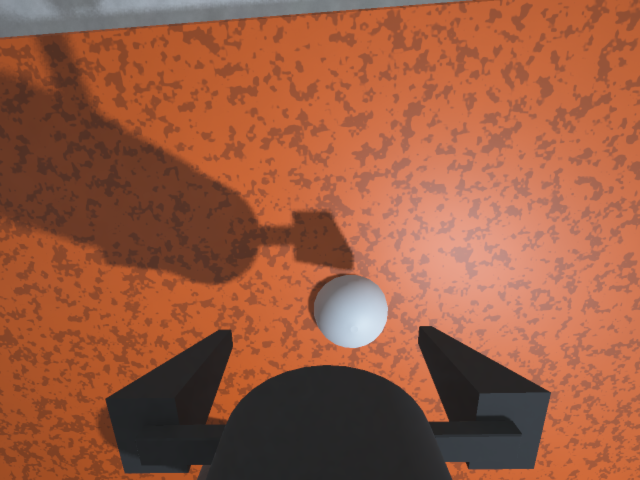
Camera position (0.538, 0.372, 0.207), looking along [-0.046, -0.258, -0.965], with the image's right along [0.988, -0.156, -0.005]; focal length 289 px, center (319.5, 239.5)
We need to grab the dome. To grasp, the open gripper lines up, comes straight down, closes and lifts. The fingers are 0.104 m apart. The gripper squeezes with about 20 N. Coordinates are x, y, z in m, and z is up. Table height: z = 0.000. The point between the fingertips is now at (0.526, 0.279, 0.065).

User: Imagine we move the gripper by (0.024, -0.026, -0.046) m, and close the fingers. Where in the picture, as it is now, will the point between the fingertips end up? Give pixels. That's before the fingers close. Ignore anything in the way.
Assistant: (362, 326)

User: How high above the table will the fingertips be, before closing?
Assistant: 0.019 m

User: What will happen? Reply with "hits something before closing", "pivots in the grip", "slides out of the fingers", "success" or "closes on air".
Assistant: slides out of the fingers

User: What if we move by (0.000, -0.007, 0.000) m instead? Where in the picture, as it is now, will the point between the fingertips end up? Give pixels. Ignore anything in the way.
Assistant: (326, 346)

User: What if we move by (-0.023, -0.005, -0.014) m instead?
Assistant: (289, 334)

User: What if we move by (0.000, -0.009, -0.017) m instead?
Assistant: (326, 332)

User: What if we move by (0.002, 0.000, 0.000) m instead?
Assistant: (329, 335)
